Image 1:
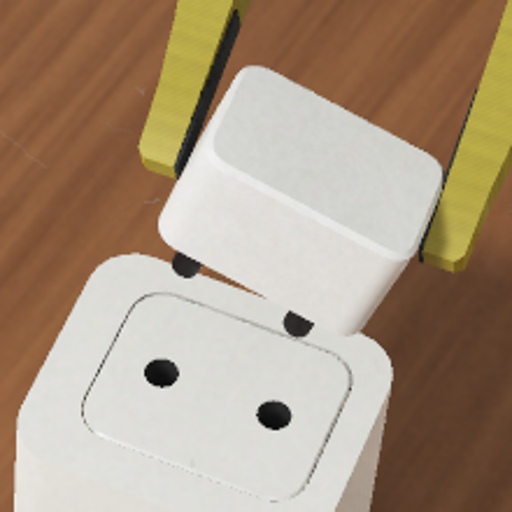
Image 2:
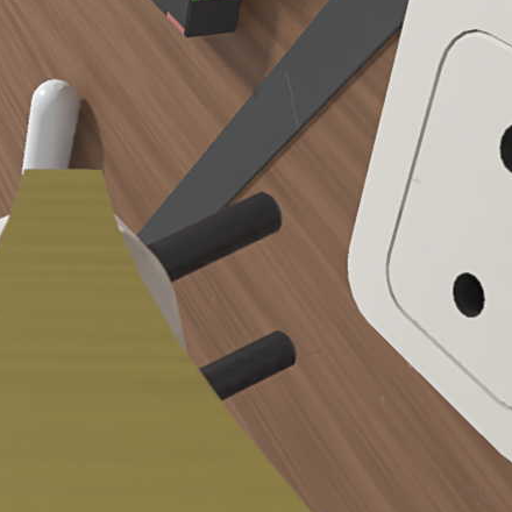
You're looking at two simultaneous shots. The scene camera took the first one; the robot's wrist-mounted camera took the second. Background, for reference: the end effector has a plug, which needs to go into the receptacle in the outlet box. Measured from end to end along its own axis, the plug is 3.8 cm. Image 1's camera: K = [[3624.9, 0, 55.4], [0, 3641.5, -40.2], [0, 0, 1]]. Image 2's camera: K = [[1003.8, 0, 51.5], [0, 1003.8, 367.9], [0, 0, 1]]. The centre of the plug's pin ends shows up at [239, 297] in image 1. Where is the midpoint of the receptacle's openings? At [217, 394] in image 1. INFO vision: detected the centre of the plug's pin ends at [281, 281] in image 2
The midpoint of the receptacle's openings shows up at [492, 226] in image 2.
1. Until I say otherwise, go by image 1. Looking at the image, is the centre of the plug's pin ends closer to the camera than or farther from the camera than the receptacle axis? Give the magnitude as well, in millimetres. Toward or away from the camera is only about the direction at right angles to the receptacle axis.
Closer, 0.6 mm
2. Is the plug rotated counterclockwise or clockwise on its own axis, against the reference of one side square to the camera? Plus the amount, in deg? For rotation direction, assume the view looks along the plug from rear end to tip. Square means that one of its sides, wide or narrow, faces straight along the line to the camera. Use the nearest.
Counterclockwise, 6°
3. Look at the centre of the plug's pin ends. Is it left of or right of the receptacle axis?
Right
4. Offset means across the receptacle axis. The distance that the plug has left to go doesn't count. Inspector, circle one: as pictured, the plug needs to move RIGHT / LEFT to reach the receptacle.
Left
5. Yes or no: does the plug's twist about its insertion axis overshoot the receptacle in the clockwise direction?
No
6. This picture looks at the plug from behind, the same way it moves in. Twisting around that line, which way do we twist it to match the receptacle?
Clockwise.
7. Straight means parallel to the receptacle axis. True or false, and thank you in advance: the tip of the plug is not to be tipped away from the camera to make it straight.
True
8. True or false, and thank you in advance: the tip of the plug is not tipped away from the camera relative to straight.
False
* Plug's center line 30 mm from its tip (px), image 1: [307, 190]
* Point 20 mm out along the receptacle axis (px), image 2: [339, 256]
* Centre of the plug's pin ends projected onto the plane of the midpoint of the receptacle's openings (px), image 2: [487, 239]
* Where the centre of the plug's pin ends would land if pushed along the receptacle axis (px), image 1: [228, 398]
